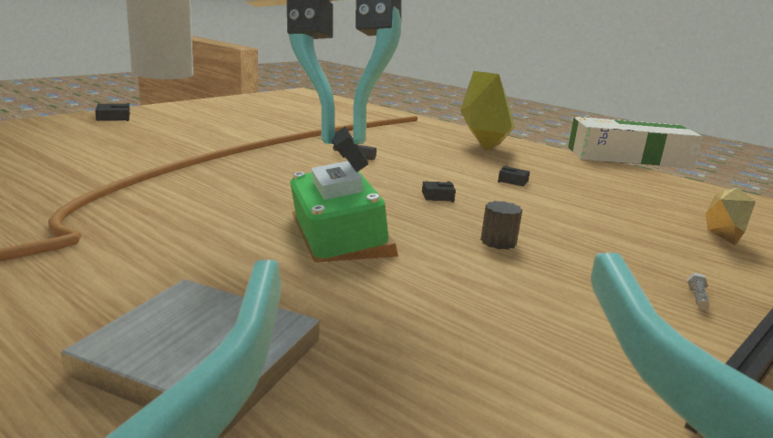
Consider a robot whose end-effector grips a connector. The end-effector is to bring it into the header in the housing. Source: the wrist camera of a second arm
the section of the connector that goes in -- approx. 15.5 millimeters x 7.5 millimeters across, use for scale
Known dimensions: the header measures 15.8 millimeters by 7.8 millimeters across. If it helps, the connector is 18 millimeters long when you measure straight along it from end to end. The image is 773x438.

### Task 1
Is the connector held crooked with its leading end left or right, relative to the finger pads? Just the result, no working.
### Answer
Right
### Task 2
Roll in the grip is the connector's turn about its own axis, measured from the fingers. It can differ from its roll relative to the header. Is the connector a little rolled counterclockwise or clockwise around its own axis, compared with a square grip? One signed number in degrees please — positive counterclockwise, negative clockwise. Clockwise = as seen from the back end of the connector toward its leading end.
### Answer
+30
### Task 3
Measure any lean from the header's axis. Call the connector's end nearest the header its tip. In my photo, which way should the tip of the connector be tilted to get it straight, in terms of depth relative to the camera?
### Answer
Toward the camera
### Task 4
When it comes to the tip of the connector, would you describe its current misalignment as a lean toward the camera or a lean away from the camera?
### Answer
Away
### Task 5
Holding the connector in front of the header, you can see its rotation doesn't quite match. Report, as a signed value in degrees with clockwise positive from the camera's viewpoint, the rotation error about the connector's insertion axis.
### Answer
+8 degrees
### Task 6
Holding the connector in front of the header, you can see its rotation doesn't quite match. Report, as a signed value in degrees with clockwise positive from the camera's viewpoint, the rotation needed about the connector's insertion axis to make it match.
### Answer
-8 degrees
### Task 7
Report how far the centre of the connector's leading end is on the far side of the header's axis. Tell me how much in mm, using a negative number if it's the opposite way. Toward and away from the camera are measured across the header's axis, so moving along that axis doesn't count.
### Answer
+3.7
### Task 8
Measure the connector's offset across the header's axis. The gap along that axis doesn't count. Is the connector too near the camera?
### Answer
No
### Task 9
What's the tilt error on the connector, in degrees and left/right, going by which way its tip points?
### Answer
27° right
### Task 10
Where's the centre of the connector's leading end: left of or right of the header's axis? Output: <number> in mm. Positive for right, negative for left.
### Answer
+12.9
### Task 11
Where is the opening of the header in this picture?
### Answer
(335, 172)
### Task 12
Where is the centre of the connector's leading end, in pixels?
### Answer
(360, 163)
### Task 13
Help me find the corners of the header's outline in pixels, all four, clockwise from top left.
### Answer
(324, 169), (339, 166), (347, 176), (331, 179)
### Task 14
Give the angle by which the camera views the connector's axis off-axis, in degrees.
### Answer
69 deg
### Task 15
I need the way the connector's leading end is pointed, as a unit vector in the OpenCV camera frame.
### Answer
[0.54, 0.71, 0.45]
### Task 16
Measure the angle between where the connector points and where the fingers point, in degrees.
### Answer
41 deg
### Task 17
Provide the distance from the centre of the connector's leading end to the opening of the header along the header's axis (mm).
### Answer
2.0 mm
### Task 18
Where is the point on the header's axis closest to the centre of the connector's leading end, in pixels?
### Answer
(335, 169)
